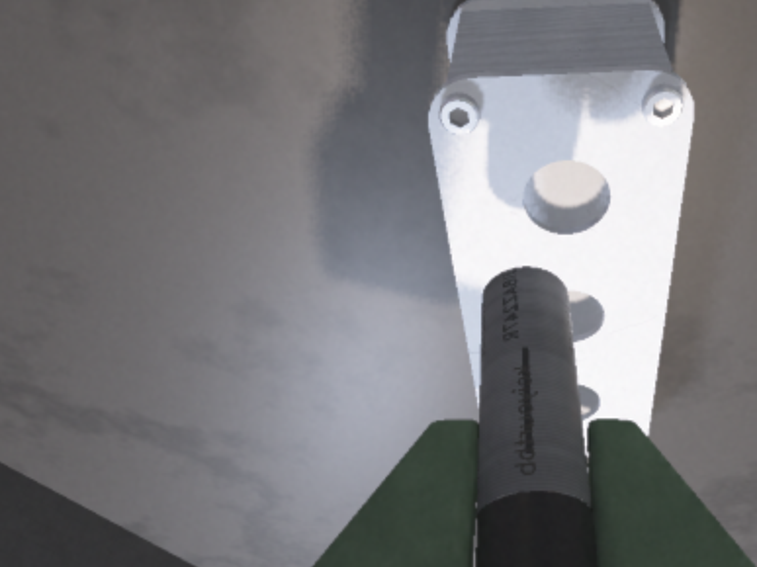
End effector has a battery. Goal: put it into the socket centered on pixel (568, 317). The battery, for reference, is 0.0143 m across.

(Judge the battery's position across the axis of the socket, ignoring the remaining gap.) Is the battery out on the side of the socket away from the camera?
No

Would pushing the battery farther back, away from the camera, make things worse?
No

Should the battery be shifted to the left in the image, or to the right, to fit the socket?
It should be shifted to the right.

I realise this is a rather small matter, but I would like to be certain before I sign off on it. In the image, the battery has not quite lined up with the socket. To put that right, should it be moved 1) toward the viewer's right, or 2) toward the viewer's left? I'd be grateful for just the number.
1

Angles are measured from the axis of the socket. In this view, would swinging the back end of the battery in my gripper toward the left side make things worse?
No

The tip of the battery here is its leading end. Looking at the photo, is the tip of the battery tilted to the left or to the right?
To the left.
